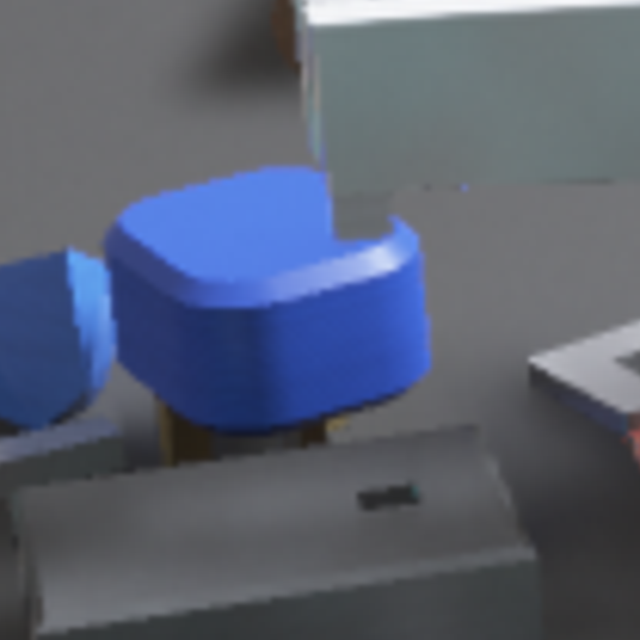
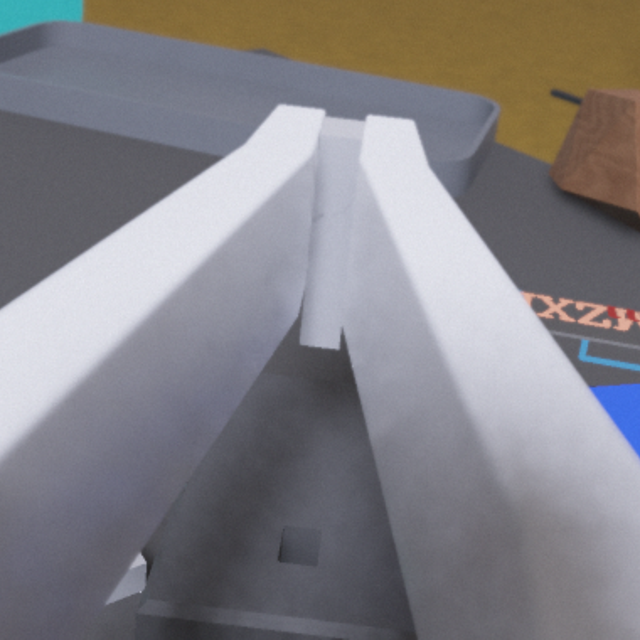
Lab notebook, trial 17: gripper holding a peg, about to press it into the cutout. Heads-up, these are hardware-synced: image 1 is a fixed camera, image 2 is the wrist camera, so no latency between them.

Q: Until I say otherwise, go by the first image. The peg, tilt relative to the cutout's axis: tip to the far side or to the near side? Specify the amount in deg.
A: 0°

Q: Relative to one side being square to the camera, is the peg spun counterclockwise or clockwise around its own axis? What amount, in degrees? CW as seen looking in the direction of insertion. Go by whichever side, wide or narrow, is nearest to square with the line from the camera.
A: Can't tell exactly from this view: probably between 17° clockwise and 32° counterclockwise. A closer look or another angle would help.

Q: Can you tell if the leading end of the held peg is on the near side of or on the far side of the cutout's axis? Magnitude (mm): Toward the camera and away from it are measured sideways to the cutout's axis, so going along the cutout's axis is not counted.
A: 0 mm

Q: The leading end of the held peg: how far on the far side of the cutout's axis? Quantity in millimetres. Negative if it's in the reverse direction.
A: 0

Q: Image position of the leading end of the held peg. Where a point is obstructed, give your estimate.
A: (361, 232)

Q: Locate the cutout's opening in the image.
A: (389, 497)

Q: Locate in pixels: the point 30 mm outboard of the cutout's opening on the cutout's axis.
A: (368, 293)

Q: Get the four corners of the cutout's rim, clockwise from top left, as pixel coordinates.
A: (355, 492), (415, 483), (423, 502), (362, 511)

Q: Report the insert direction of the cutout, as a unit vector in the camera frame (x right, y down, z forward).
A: [0.03, 0.90, 0.44]

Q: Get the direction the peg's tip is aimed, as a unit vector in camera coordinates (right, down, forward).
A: [0.03, 0.90, 0.44]

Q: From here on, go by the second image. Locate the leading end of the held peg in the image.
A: (321, 333)

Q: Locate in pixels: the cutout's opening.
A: (300, 545)

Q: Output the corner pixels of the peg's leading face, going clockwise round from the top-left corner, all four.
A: (305, 318), (342, 322), (338, 349), (299, 344)

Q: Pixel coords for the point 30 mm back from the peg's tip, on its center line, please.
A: (341, 143)

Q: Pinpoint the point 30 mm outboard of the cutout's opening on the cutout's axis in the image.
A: (317, 384)

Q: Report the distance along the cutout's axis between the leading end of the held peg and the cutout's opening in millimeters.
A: 39 mm

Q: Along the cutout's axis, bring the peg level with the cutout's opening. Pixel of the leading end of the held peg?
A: (299, 544)

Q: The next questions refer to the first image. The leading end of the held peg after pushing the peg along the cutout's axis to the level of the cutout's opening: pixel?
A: (388, 498)

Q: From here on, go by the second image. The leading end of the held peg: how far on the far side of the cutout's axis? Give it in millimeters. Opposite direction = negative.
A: 0

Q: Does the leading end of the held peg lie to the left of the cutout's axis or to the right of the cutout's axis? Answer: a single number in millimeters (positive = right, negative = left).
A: 0
